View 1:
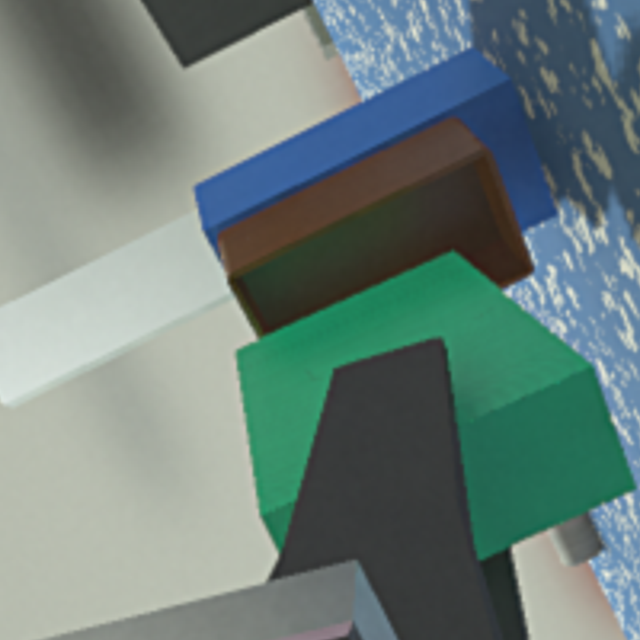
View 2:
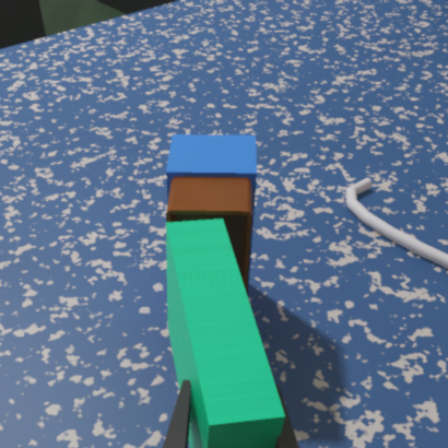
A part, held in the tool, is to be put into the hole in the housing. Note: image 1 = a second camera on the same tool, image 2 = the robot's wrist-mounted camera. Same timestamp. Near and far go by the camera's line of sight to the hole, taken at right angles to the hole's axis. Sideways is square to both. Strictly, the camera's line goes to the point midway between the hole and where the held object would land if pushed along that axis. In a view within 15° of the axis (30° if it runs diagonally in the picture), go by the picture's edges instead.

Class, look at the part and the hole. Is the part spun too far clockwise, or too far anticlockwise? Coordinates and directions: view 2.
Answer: clockwise
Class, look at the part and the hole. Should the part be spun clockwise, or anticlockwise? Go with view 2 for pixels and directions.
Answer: anticlockwise
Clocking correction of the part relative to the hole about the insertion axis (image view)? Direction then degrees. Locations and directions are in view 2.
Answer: CCW 2.4 deg
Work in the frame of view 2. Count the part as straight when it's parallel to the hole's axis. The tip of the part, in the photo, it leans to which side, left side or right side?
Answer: left
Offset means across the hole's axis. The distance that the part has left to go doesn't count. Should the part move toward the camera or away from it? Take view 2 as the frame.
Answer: away
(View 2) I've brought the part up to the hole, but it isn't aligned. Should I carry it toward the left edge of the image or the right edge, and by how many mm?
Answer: The right edge, 5.5 mm
